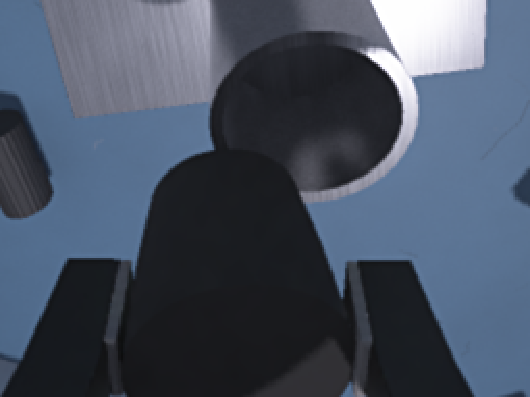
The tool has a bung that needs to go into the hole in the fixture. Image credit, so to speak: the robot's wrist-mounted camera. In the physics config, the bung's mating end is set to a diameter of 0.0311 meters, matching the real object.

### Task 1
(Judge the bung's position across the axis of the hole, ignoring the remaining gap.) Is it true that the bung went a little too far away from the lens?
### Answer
Yes
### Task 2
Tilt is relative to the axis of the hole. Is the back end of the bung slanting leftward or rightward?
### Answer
It slants rightward.
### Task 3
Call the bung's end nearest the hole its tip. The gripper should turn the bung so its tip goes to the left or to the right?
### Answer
So the tip goes to the right.
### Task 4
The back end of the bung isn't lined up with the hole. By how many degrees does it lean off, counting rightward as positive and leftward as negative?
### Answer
+3°
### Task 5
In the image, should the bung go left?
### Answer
No
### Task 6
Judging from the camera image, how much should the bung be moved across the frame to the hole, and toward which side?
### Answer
17.2 mm toward the right
